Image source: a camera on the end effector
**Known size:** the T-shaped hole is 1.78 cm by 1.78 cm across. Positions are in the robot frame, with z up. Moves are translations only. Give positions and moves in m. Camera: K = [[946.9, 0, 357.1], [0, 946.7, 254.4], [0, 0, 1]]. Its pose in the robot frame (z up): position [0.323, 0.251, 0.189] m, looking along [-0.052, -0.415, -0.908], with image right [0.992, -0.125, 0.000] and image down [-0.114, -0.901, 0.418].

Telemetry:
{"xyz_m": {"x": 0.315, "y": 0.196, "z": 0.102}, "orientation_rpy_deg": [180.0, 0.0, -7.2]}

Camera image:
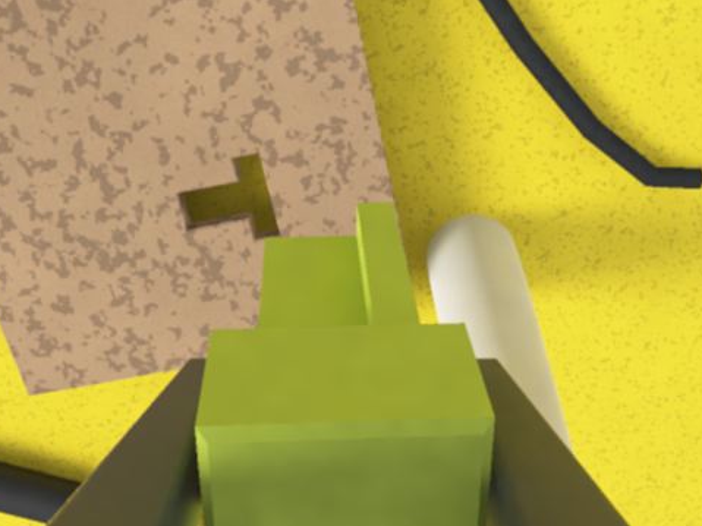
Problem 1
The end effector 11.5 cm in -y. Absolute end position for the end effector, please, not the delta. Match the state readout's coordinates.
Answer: {"x": 0.315, "y": 0.081, "z": 0.102}
